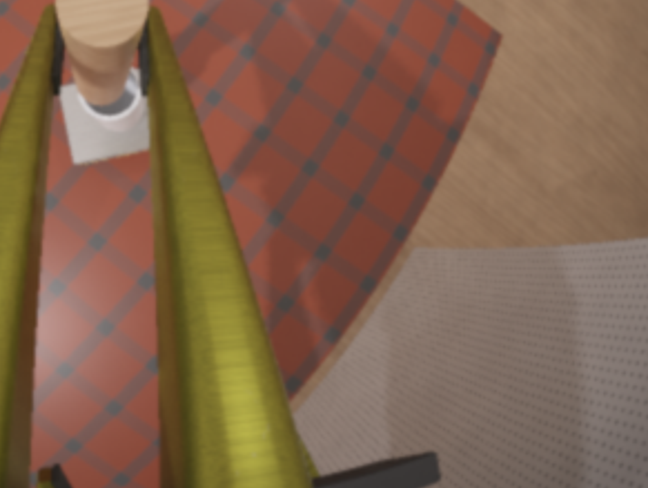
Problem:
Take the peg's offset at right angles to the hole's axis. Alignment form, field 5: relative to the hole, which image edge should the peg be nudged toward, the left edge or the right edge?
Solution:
Right edge
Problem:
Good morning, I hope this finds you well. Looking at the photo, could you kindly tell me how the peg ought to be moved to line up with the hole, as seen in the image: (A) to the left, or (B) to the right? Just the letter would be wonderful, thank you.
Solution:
B
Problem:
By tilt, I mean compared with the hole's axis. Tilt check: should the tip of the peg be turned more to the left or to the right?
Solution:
right
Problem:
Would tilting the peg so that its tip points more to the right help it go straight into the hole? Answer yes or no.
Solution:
yes
